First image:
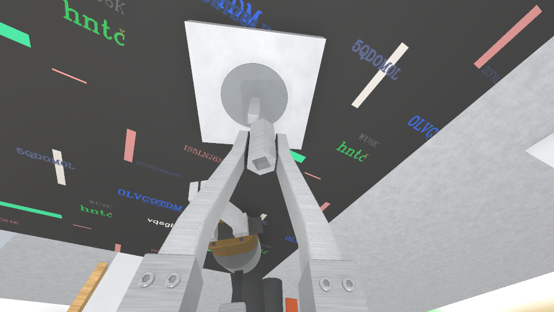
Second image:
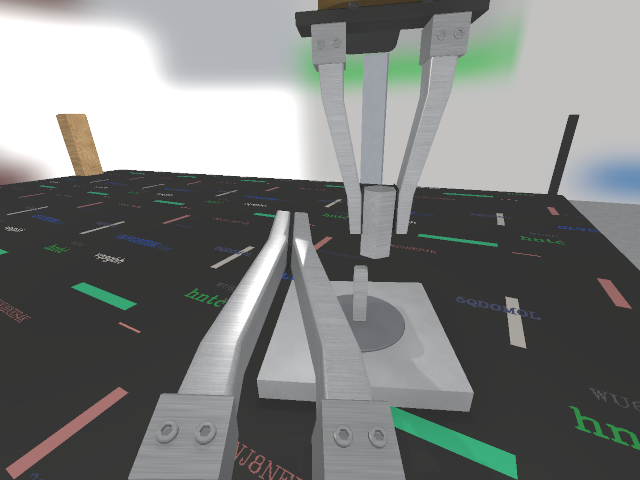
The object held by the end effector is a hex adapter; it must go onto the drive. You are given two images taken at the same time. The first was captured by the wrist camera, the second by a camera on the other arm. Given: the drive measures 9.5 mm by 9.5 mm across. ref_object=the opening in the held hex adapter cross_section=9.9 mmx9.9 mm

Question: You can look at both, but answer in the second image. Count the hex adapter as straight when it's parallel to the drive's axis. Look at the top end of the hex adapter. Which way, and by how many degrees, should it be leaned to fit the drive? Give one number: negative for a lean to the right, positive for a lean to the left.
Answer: +2°
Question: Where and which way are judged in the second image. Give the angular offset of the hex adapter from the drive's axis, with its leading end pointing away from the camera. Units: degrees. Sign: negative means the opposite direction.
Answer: 1
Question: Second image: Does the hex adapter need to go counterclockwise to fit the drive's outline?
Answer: No
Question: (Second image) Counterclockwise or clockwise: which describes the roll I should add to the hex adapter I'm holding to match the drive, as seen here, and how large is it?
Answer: Clockwise, 27°.
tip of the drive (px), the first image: (252, 120)
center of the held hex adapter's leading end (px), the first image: (261, 129)
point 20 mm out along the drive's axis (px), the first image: (250, 132)
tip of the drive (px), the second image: (360, 267)
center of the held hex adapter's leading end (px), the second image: (374, 252)
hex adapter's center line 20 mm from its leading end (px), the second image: (376, 224)
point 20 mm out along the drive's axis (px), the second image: (361, 240)
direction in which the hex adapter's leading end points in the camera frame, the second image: [0.00, 0.92, 0.39]
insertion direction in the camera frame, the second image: [0.03, 0.92, 0.38]
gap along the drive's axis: 11.8 mm
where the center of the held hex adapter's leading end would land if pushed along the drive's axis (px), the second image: (373, 268)
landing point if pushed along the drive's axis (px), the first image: (262, 122)
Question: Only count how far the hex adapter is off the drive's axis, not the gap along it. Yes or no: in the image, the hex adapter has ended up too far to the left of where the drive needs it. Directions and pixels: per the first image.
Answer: No
